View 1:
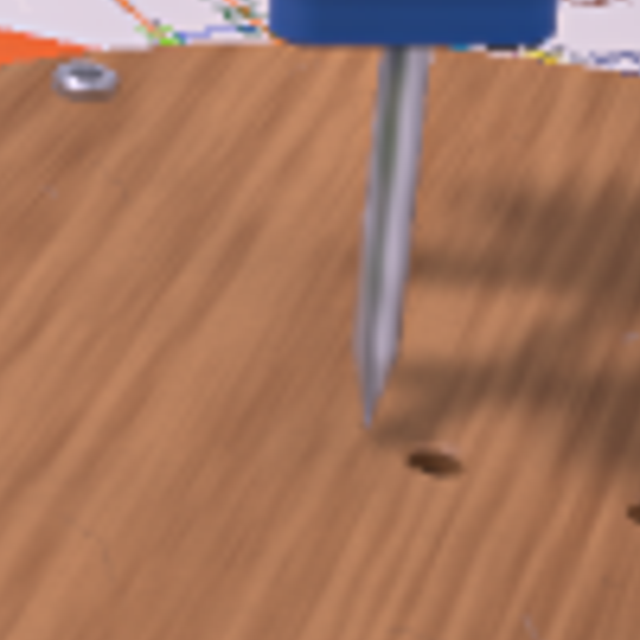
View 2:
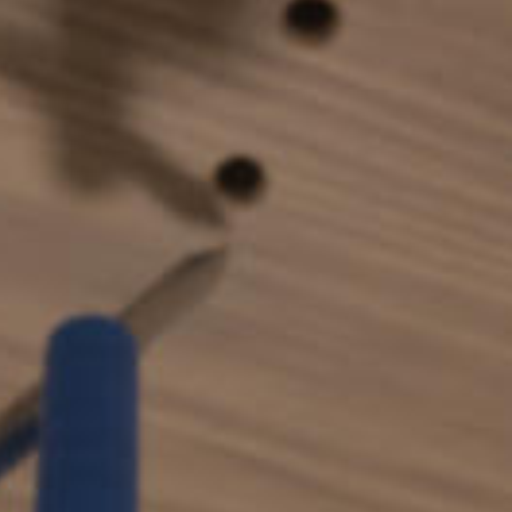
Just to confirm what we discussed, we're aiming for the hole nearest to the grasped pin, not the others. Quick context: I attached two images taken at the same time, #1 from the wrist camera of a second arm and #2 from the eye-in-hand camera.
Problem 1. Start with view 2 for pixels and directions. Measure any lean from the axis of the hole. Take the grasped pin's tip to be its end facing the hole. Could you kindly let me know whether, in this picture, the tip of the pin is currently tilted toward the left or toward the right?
The tip is tilted toward the right.
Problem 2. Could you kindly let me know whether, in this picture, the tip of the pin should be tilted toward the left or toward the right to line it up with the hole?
The tip should be tilted toward the left.
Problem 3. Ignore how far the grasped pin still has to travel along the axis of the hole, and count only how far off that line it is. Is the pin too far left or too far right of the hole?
left
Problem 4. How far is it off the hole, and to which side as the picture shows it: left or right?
1.3 mm to the left
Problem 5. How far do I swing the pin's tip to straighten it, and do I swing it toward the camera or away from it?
7.0°, toward the camera
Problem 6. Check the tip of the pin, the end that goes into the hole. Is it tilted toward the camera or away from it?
Away from it
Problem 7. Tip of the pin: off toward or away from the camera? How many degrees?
Away, 7.0°
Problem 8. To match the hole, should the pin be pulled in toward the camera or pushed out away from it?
Pulled in
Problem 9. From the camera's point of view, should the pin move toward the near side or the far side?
Toward the near side.
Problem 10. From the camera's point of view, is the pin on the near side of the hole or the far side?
The far side.
